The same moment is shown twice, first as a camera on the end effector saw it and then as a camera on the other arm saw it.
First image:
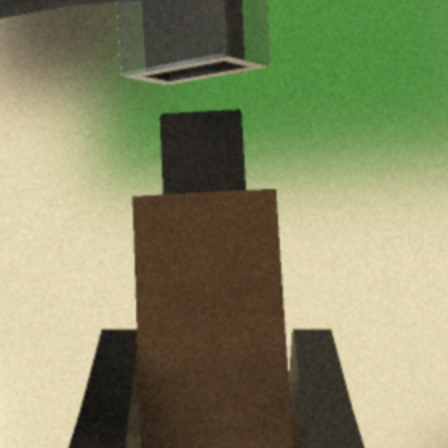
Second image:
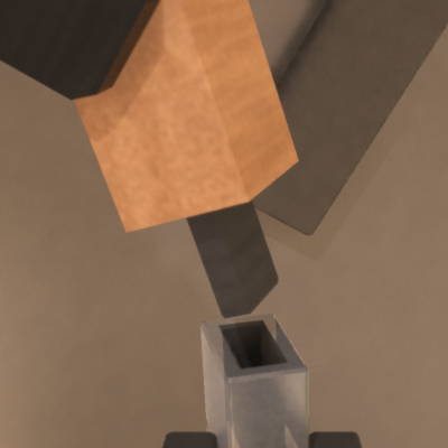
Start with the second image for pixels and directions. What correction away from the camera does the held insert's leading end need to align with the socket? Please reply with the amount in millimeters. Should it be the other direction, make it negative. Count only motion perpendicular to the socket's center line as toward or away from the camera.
0
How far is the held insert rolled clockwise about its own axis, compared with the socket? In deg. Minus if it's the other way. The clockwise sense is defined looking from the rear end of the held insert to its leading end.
34
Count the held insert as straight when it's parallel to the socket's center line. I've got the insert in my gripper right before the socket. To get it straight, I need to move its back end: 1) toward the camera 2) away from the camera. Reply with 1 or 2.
1
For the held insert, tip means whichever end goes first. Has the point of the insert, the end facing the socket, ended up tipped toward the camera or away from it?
Toward the camera
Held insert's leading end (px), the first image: [200, 117]
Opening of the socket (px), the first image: [195, 71]
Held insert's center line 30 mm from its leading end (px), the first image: [212, 351]
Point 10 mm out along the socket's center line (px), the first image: [199, 153]
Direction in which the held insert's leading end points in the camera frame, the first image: [-0.05, -0.98, 0.21]
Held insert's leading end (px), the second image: [252, 300]
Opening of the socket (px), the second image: [251, 343]
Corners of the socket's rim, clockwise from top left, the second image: [222, 326], [260, 321], [283, 361], [242, 367]
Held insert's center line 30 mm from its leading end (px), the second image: [162, 44]
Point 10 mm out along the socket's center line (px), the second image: [249, 265]
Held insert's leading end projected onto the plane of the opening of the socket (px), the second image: [253, 342]
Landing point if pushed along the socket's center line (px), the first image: [198, 71]
